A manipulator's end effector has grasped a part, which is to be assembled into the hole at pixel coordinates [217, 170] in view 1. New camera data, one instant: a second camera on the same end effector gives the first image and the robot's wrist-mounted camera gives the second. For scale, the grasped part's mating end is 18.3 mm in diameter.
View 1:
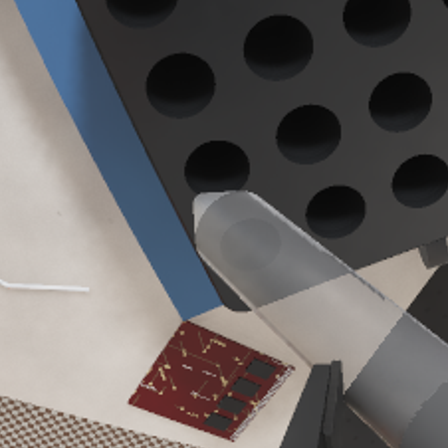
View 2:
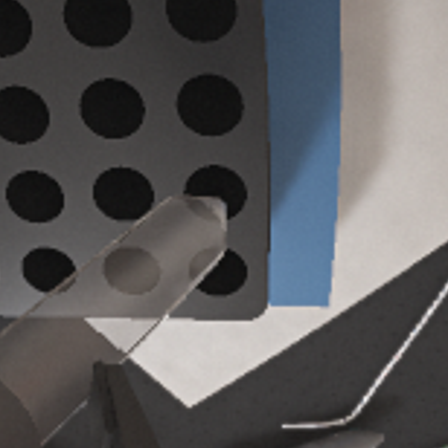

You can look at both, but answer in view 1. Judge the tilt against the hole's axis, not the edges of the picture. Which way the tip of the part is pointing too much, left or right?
It points too much to the left.
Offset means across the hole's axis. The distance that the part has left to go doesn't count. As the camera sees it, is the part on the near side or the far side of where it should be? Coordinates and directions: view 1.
the near side
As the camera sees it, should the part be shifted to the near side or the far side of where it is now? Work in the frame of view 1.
the far side
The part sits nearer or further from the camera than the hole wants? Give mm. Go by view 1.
Nearer, 11.0 mm.
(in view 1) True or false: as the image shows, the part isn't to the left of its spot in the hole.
False
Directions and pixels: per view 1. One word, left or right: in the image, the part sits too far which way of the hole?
left
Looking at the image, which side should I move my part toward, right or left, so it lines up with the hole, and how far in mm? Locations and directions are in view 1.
Right, 4.9 mm
